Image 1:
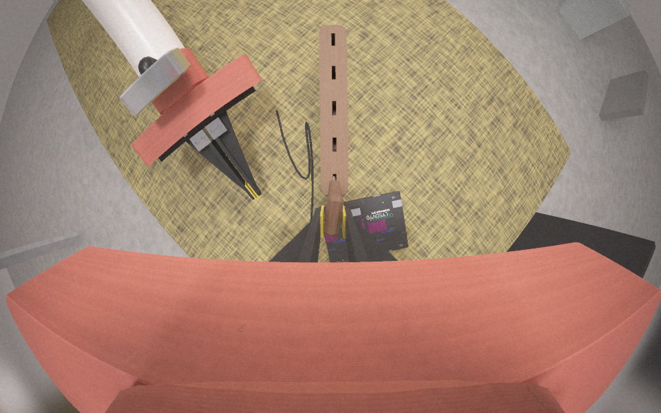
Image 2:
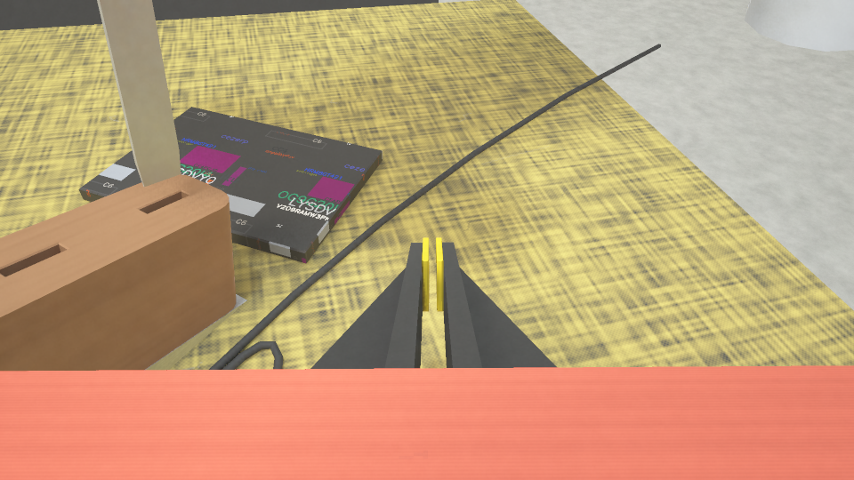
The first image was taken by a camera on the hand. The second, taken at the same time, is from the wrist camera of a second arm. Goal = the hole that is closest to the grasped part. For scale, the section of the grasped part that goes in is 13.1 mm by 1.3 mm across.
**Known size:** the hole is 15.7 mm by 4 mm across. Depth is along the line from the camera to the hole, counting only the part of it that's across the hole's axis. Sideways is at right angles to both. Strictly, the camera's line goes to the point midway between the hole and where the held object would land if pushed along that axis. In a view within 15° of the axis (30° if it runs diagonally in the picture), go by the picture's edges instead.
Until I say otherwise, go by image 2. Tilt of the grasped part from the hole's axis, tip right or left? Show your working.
Tip at [162, 180]
30 mm back along its center line: [142, 83]
If it were straight, that would be at [148, 83]
The difference has a component of 6.2 px left
At about 4.04 px/mm, that's 6.2 / 4.04 = 1.5 mm
Its back end leans asin(1.5 / 30) = 3° that way, so its tip points right
Answer: Right

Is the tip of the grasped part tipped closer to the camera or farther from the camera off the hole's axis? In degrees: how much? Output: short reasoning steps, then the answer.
If it were straight, the grasped part would be seen about 62° from end-on
It's seen about 62° from end-on
Its back end leans 62 - 62 = 0°
Answer: 0 degrees

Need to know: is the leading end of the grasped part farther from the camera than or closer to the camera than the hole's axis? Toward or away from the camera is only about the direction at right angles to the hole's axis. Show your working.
Tip at [162, 180], hole at [164, 201]
Gap along the axis ≈ 8.7 mm
Pushed straight in, it lands at [166, 204]
Its miss has a component of 3.5 px closer to the camera
Scale that way ≈ 1.6 px/mm
Offset = 3.5 / 1.6 = 2.2 mm
Answer: Closer

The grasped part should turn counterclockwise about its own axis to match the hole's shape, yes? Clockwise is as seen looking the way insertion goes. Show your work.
Across its tip, its midline runs from [143, 186] to [180, 173]
Matched to the hole, that would run from [145, 187] to [178, 172]
So it's rolled about 9° clockwise
Answer: Yes

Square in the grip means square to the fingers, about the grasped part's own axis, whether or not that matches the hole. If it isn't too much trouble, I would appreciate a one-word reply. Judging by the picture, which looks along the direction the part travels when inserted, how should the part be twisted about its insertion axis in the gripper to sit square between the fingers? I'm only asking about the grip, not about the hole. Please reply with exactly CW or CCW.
CCW

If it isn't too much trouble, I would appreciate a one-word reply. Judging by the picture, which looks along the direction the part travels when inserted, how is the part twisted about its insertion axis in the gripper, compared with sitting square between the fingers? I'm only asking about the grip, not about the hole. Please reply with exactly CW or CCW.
CW
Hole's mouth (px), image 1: [334, 180]
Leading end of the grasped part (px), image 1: [332, 181]
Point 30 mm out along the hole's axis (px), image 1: [334, 186]
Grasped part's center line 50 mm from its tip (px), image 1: [333, 189]
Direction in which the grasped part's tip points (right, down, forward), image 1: [0.01, -0.24, 0.97]
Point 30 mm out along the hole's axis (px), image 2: [151, 110]
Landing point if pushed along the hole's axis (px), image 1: [333, 179]

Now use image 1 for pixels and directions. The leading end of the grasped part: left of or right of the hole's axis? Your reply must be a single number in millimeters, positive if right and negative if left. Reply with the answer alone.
-1.9

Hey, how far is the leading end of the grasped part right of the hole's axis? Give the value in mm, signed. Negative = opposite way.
-1.9

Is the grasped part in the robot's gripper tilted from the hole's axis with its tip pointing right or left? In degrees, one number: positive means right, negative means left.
-1

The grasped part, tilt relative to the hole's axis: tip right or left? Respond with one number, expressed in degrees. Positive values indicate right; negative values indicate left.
-1
